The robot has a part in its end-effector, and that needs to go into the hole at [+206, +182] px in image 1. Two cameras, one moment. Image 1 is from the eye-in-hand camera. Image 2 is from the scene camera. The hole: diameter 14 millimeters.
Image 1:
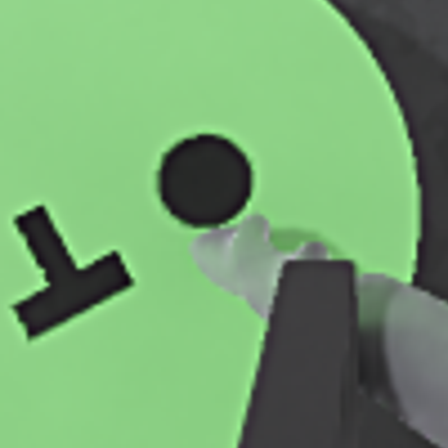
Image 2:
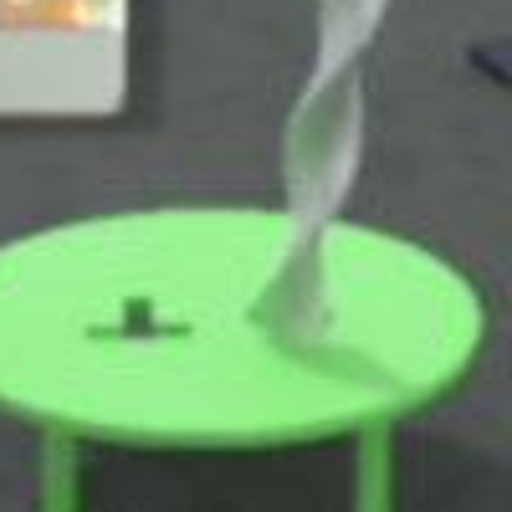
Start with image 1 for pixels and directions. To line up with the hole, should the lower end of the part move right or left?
left

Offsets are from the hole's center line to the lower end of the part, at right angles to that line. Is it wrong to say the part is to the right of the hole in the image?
No

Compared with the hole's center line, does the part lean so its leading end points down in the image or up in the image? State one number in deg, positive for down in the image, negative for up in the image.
+1

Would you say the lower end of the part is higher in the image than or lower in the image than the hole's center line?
lower

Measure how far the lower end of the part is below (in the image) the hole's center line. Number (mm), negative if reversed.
+9

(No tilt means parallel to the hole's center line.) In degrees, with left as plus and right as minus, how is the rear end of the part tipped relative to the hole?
-10°

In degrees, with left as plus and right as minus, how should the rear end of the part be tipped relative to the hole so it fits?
+10°
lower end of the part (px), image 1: [229, 243]
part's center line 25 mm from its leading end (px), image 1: [271, 268]
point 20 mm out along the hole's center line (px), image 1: [211, 200]
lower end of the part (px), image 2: [286, 330]
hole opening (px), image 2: [291, 314]
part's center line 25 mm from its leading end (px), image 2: [313, 190]
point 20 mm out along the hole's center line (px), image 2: [291, 200]
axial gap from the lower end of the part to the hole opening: 1 mm
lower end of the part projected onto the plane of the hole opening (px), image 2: [286, 338]
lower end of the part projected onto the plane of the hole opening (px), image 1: [228, 242]

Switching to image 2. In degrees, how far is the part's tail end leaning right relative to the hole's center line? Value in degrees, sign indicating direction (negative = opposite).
+9

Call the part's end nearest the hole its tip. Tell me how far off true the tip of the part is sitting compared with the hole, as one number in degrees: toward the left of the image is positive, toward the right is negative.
9°

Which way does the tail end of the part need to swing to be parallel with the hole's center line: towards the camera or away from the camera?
away
